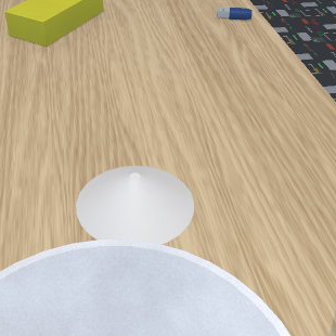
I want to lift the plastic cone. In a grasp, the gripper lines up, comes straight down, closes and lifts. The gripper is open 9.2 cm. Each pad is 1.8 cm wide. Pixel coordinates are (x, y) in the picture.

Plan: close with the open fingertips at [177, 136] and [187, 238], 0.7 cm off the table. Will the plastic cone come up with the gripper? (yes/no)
no
